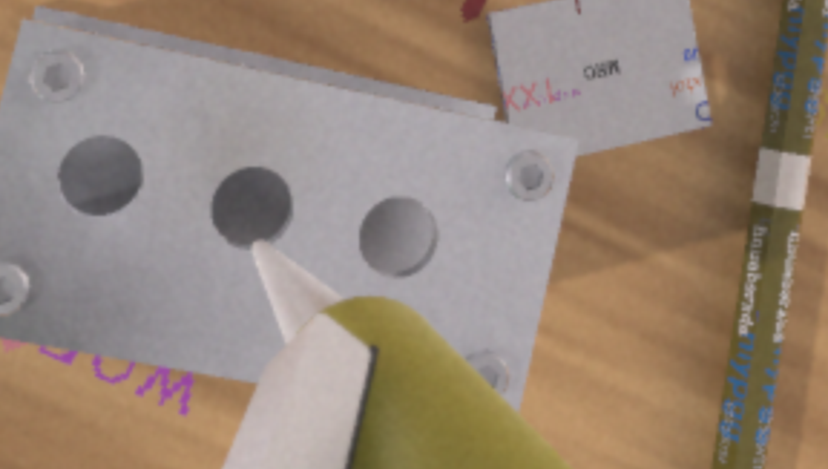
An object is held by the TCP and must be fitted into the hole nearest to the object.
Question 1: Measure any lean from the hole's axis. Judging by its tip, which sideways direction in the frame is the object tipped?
Left
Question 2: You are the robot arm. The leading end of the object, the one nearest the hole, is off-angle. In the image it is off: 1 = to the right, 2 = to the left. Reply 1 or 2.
2
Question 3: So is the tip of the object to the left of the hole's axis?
yes
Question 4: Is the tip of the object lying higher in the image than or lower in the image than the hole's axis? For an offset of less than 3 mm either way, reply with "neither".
neither
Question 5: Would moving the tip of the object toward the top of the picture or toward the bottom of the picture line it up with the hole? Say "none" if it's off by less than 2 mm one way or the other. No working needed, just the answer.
none
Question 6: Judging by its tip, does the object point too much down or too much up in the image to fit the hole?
up
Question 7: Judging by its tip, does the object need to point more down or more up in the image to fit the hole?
down
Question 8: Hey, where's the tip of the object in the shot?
(259, 248)
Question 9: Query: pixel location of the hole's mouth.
(252, 208)
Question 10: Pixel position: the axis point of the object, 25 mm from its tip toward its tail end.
(305, 308)
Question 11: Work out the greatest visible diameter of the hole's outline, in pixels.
85
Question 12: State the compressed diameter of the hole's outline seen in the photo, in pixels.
80
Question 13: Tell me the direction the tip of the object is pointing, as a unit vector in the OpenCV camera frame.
[-0.33, 0.02, 0.94]
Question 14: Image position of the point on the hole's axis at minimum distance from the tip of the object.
(273, 243)
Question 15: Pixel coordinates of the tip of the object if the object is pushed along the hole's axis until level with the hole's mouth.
(240, 212)
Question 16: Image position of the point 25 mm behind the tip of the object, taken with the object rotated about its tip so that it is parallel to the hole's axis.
(284, 293)
